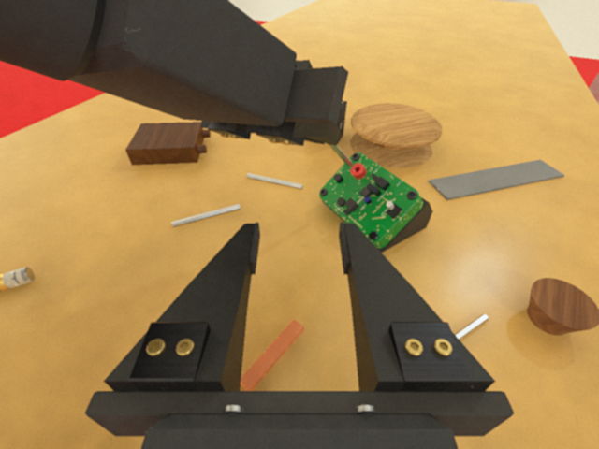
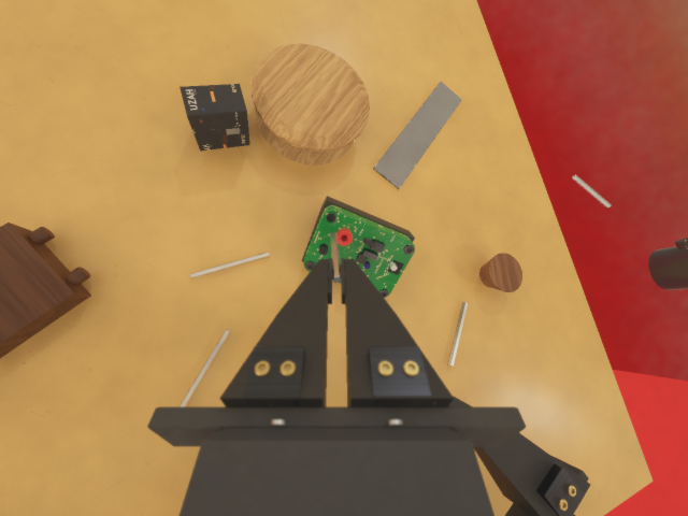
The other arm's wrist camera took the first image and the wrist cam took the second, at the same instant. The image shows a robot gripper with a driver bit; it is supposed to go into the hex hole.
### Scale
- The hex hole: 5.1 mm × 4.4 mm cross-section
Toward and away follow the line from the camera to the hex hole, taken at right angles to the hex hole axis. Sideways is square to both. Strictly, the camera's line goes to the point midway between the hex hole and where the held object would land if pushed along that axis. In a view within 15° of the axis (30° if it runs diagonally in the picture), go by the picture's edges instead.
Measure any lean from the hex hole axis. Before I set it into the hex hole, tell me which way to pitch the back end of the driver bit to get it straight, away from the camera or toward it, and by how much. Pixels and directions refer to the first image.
Away from the camera by 4°
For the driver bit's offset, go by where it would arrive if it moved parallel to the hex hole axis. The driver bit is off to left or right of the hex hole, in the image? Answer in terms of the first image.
Left
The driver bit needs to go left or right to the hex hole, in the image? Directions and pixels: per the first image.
Right
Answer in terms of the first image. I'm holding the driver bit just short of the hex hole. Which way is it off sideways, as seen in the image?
Left.
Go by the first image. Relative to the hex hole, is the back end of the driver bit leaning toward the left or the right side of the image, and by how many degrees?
Toward the left side, 3 degrees
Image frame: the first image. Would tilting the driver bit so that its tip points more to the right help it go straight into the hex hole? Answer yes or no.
no
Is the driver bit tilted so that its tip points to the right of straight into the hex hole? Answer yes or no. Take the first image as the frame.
yes
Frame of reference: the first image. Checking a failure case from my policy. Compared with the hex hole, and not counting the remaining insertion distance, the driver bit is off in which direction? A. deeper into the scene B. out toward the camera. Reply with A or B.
A
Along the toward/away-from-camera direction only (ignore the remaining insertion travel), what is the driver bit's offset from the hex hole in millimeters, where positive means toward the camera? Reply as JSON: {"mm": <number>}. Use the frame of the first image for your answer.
{"mm": -7.6}
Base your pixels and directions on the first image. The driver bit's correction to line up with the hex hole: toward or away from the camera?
Toward
